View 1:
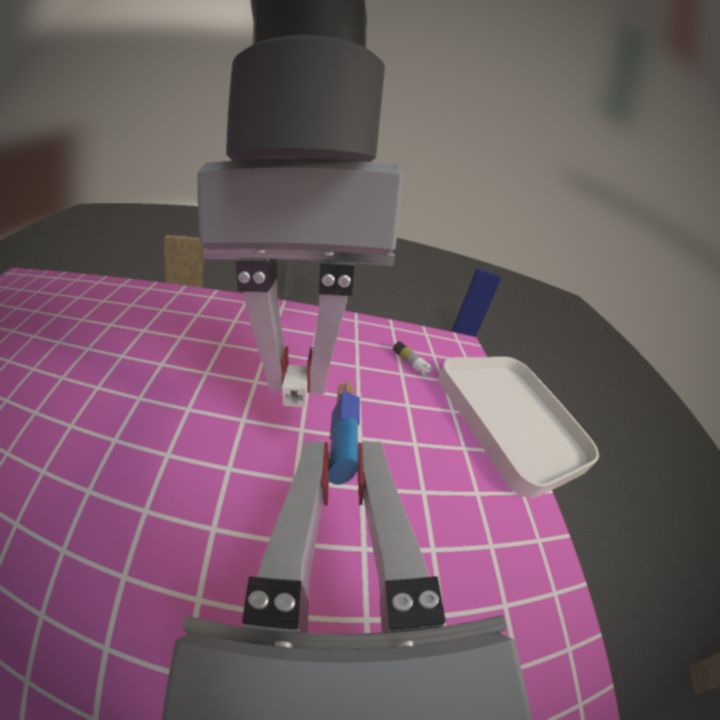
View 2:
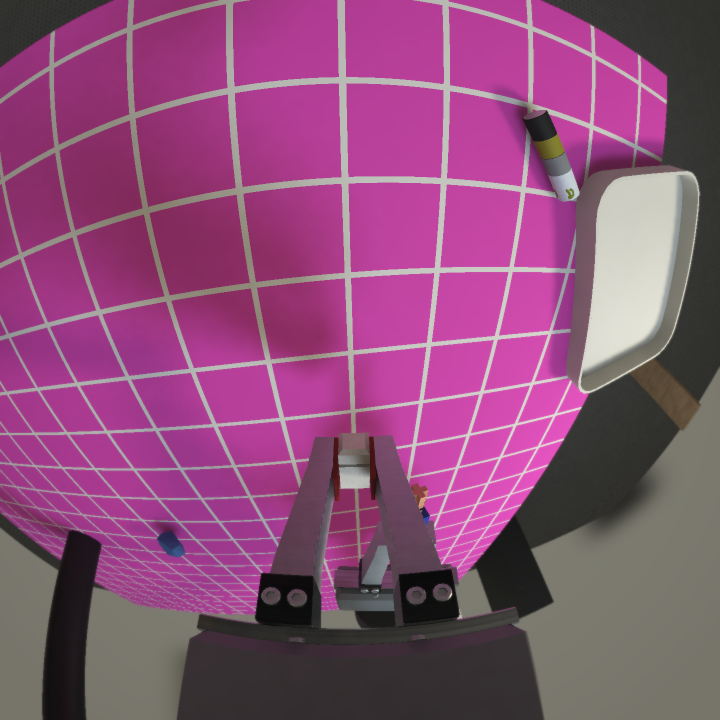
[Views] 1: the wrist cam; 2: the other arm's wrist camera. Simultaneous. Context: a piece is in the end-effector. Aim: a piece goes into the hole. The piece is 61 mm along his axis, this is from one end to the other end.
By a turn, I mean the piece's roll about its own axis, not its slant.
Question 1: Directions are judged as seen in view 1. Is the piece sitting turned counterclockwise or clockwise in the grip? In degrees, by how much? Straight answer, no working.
clockwise, 23 deg
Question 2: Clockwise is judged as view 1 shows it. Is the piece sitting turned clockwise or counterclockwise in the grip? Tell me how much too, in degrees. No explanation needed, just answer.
clockwise, 23 deg
